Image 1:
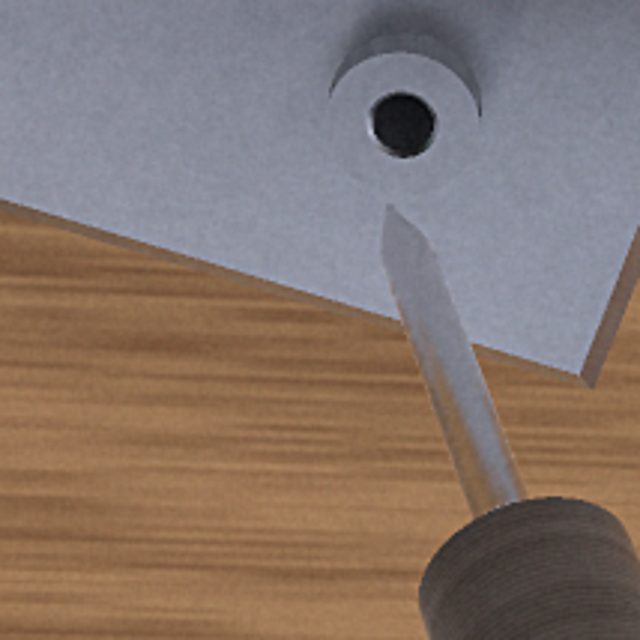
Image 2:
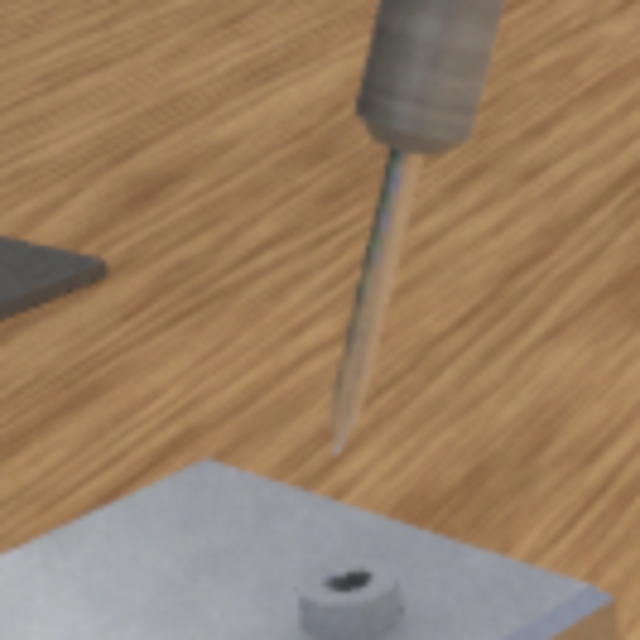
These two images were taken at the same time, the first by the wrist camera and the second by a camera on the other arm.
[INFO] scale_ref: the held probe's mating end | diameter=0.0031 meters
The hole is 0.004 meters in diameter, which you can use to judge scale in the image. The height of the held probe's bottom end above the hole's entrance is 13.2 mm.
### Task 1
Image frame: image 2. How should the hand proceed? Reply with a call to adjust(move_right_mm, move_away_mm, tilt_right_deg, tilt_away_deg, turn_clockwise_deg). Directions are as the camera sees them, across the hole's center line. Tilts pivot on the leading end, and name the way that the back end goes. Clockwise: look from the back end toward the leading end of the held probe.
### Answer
adjust(-0.1, 0.1, -19, -7, 0)
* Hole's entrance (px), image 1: (402, 124)
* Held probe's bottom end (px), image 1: (389, 207)
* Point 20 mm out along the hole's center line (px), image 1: (382, 251)
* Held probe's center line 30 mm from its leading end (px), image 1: (518, 556)
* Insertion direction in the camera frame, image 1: [-0.09, -0.44, 0.90]
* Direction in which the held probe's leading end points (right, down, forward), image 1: [-0.34, -0.62, 0.71]
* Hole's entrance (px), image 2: (348, 580)
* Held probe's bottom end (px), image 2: (334, 454)
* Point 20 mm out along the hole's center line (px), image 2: (325, 387)
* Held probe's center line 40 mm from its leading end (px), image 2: (434, 35)
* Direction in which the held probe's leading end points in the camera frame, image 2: [-0.25, 0.94, 0.21]
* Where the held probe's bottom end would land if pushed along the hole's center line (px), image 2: (349, 580)
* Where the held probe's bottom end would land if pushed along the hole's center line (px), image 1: (401, 127)
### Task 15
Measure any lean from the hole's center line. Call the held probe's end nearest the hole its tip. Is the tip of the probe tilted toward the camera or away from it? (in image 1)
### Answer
toward
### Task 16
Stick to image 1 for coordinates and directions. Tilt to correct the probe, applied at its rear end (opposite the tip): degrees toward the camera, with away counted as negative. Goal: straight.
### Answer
11°
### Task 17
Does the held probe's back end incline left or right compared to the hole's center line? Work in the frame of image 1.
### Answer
Right
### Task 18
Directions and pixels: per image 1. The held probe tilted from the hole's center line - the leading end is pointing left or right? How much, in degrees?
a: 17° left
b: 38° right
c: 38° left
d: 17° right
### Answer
a
